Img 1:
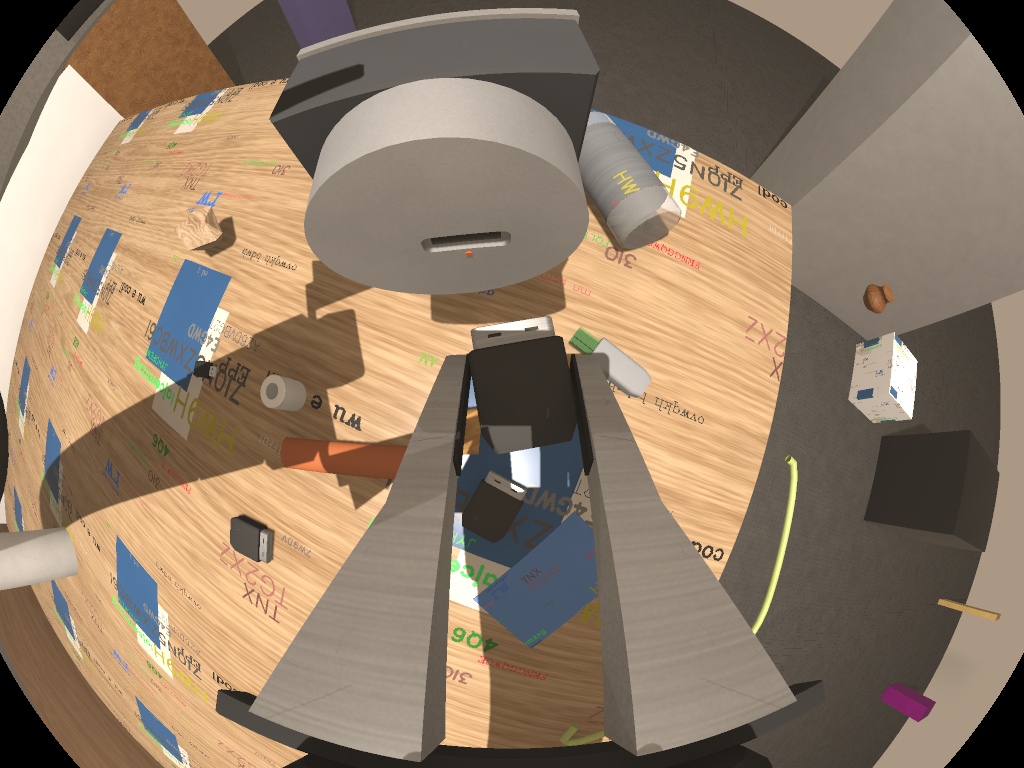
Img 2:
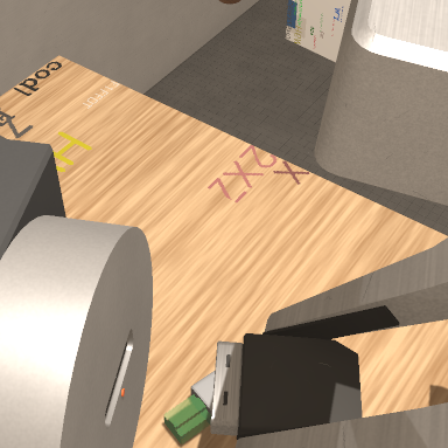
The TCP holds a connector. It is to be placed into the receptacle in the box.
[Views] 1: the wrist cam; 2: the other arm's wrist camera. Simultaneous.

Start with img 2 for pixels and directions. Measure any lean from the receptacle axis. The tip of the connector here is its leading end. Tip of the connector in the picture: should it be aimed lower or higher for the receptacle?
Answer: higher
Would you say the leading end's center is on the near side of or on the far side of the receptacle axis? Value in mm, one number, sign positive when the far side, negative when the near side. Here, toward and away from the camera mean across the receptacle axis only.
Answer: 18.8
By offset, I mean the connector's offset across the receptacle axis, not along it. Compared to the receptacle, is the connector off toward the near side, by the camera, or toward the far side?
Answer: Toward the far side, 18.8 mm.
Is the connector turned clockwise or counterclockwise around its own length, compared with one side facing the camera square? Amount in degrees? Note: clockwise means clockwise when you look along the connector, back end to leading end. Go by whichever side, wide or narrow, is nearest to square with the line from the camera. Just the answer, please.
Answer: Clockwise, 31 deg
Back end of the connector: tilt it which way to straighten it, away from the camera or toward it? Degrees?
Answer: Toward the camera, 4°
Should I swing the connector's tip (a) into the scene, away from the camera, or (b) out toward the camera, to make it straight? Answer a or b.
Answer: a
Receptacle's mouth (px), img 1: [466, 241]
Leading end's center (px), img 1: [511, 324]
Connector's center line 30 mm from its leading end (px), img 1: [529, 424]
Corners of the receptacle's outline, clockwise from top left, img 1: [419, 239], [511, 230], [511, 245], [425, 253]
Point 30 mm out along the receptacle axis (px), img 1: [470, 344]
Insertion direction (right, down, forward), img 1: [-0.07, -0.99, 0.14]
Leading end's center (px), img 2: [214, 385]
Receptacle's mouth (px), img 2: [119, 377]
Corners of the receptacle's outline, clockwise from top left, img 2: [131, 324], [134, 343], [107, 433], [103, 416]
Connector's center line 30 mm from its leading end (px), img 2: [331, 395]
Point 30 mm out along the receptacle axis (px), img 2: [244, 398]
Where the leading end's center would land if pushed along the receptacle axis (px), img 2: [135, 372]
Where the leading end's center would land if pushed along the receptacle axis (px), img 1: [506, 263]
